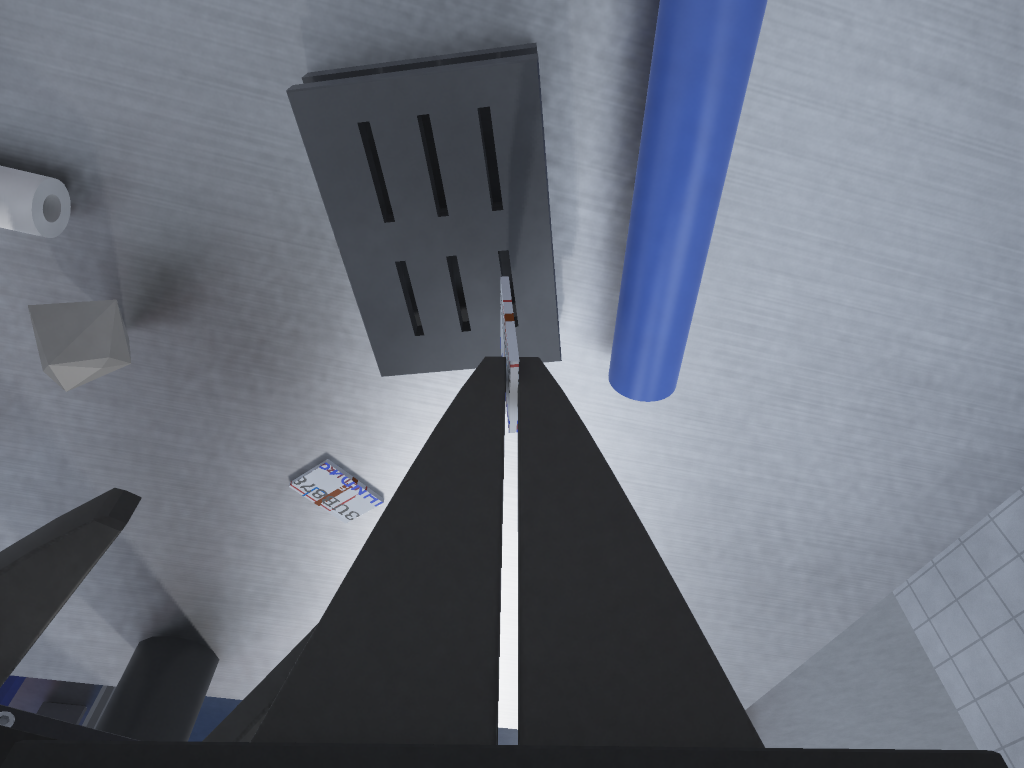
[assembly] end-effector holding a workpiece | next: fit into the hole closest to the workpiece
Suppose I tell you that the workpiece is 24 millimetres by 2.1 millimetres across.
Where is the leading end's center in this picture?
(504, 313)
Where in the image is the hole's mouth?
(508, 290)
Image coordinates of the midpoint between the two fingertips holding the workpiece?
(511, 369)
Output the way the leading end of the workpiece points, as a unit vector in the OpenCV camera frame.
[-0.08, -0.70, 0.71]
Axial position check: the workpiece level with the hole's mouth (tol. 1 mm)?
no
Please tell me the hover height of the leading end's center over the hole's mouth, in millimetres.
10.3
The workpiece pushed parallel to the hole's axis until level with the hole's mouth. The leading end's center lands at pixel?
(505, 293)
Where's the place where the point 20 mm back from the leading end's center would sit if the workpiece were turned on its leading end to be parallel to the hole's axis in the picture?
(503, 358)
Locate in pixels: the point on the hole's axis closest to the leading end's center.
(508, 310)
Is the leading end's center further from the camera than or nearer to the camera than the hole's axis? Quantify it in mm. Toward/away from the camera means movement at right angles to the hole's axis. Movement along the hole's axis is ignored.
1.1 mm further
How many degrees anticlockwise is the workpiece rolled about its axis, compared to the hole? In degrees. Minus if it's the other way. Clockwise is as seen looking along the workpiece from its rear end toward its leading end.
-7
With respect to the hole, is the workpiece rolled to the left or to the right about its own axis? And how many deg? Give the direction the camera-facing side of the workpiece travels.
7 degrees right
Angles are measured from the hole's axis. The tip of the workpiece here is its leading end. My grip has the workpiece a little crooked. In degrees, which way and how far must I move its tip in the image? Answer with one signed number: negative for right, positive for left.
-5°
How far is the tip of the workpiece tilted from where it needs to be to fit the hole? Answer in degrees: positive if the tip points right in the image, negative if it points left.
-5°
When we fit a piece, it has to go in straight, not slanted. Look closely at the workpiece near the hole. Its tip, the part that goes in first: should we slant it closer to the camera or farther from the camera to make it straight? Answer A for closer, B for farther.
B
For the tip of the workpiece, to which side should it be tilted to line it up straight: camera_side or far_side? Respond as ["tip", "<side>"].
["tip", "far_side"]
